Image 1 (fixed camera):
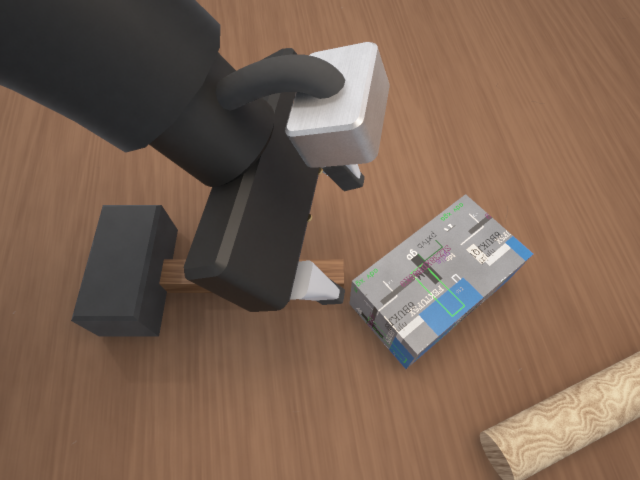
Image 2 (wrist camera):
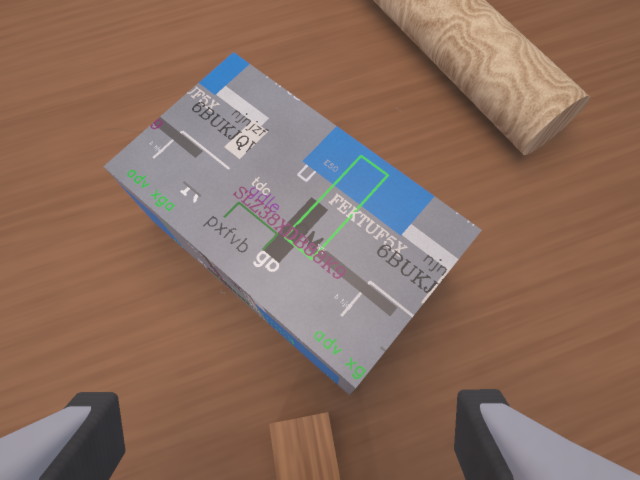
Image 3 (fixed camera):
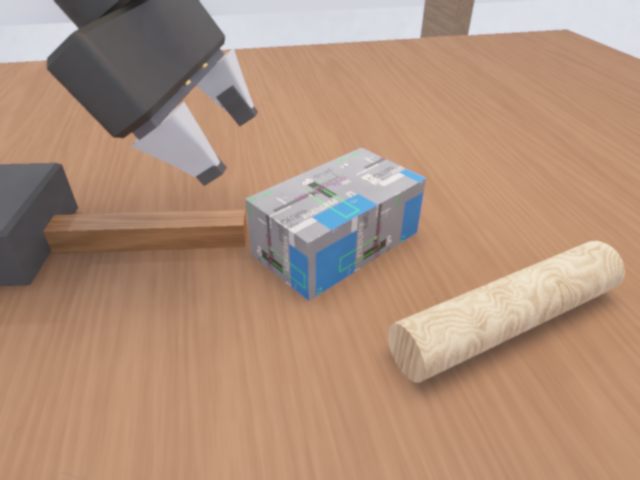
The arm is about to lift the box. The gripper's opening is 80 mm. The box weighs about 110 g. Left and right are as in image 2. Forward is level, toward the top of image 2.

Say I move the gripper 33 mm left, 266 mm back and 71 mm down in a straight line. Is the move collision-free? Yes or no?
No
